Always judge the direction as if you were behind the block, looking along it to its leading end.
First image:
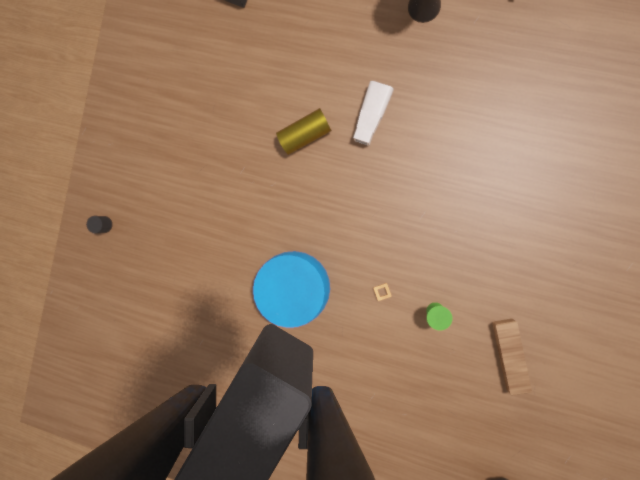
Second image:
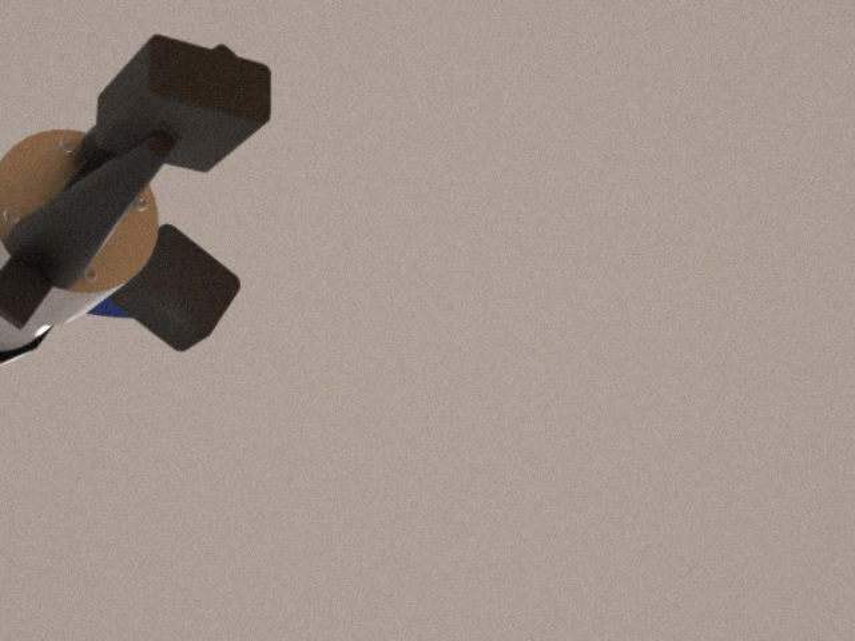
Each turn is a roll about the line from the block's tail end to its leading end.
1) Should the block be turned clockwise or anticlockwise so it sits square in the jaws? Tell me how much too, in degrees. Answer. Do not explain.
30 deg anticlockwise

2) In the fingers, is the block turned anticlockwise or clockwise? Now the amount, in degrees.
30 deg clockwise

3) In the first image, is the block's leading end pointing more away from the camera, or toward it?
away
